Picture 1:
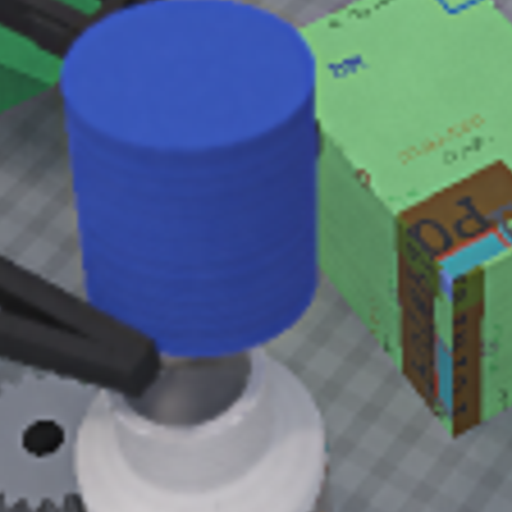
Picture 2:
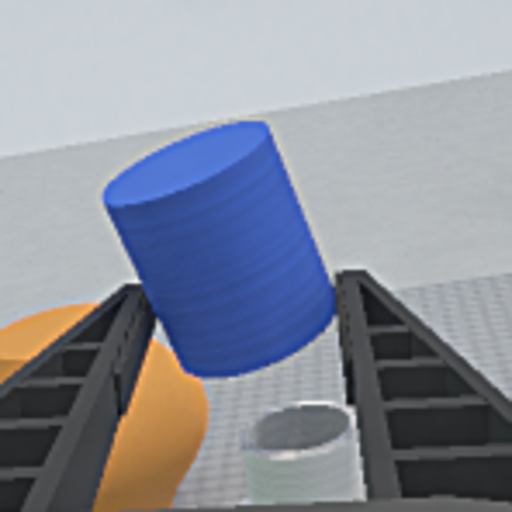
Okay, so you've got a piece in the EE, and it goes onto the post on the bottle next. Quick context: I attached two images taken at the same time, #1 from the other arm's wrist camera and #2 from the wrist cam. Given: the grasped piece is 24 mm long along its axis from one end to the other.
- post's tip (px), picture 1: (184, 370)
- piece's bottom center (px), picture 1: (202, 279)
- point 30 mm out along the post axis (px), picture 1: (144, 177)
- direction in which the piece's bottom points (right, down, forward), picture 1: [-0.02, 0.73, 0.68]
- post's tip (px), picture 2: (299, 427)
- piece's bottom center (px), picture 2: (258, 332)
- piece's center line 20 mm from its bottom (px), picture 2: (197, 190)
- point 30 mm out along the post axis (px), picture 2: (258, 202)
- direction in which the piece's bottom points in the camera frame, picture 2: [0.38, 0.84, 0.38]
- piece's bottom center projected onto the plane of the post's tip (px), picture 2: (276, 424)
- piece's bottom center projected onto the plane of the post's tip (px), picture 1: (216, 356)
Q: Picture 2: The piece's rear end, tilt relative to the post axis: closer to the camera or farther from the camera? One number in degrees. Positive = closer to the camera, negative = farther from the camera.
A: 3
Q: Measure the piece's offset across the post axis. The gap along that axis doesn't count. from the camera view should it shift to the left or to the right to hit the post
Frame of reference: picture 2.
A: to the right
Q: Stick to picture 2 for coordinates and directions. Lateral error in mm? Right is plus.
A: -2.8 mm
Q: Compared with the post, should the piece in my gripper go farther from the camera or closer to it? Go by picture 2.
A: It should go closer to the camera.
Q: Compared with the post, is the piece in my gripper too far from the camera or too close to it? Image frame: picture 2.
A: It's too far from the camera.
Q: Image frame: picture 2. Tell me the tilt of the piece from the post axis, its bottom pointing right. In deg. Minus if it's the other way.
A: 12
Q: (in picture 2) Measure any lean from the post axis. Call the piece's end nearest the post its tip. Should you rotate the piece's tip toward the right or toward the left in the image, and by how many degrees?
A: Toward the left, 12°
